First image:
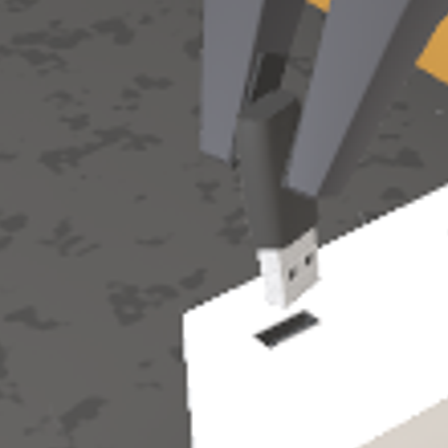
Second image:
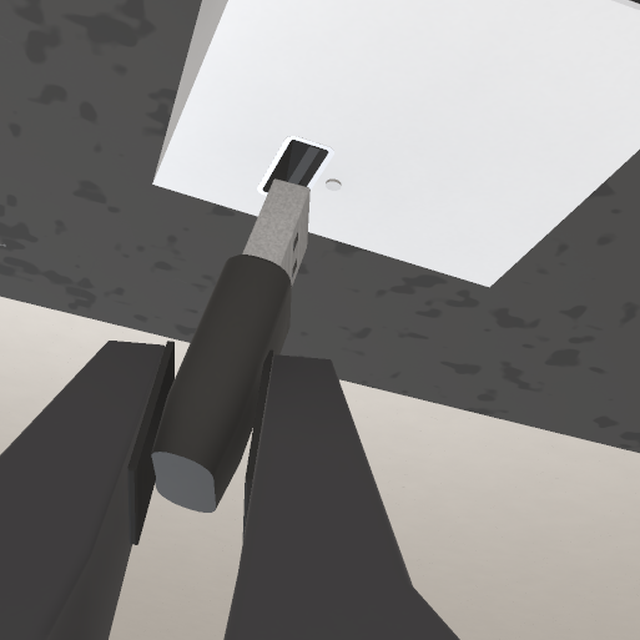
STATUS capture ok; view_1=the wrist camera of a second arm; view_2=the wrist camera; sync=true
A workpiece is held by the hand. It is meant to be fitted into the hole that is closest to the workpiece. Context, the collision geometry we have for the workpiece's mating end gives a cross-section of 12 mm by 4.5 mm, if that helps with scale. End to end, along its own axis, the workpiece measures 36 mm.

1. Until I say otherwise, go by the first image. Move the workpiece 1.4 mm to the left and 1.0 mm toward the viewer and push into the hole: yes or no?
No. Tilt the workpiece's rear end 6.1° to the right and 8.2° toward the viewer, pivoting on its tip. Turn it 18.2° clockwise, as seen from its rear end. Then make that move, and push it straight in.
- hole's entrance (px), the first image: [287, 328]
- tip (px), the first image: [294, 293]
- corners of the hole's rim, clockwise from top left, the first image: [252, 335], [304, 309], [321, 321], [269, 348]
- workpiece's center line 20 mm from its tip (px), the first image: [279, 190]
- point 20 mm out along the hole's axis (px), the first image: [285, 237]
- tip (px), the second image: [291, 213]
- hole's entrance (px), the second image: [294, 171]
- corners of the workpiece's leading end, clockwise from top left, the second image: [274, 177], [311, 186], [307, 246], [273, 237]
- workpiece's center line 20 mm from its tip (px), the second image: [235, 352]
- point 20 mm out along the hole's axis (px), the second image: [270, 311]
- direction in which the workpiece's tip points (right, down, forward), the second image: [0.32, -0.73, 0.61]
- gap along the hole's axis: 7.3 mm
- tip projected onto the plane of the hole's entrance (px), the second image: [299, 164]
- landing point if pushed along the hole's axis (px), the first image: [294, 325]
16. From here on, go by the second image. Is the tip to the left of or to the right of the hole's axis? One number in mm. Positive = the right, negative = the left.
0.5
